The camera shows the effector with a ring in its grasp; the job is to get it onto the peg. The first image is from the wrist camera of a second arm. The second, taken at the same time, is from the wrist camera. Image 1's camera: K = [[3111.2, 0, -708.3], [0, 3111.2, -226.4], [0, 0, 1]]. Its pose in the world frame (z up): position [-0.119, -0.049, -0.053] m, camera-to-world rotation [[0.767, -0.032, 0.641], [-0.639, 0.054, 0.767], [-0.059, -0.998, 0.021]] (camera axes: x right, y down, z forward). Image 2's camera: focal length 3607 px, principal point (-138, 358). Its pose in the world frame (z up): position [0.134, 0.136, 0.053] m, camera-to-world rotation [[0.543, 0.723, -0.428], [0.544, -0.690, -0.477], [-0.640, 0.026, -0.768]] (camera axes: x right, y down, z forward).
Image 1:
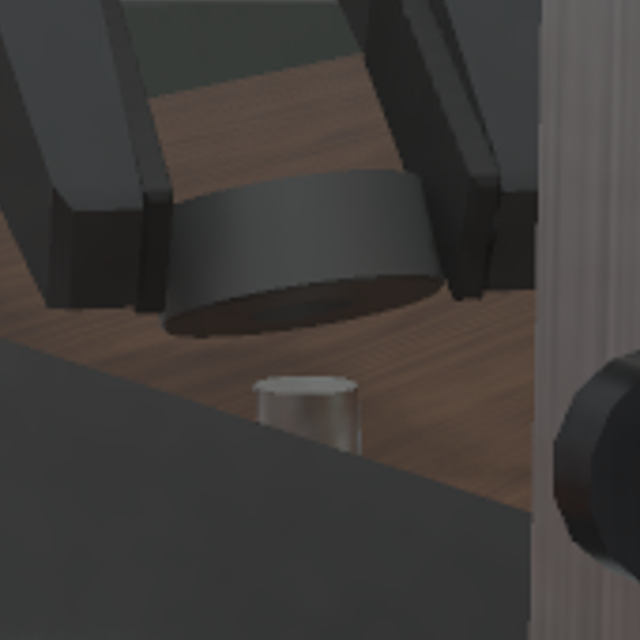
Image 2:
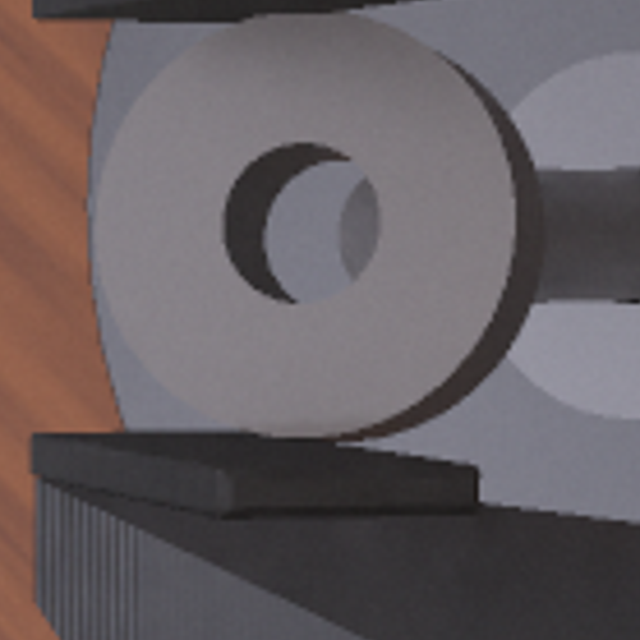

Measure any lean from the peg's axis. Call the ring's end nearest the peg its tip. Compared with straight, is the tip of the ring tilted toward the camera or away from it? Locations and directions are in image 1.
The tip is tilted 17.4° toward the camera.
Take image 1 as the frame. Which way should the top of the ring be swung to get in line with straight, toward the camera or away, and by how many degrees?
Toward the camera, 17.4°
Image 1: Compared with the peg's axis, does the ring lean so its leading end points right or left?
right
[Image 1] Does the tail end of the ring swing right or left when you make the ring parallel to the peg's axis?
right
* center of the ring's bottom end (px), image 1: (301, 309)
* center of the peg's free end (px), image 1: (305, 385)
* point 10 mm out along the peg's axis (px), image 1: (296, 239)
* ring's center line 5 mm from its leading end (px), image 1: (285, 238)
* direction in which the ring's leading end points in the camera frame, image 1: [0.11, 0.93, -0.35]
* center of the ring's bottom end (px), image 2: (340, 237)
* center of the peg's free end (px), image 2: (398, 235)
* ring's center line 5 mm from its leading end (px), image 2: (314, 227)
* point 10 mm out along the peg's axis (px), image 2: (282, 235)
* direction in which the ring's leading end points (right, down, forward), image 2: [0.36, 0.05, 0.93]
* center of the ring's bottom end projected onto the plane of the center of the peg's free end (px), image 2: (398, 237)
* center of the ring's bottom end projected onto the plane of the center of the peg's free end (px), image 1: (306, 384)
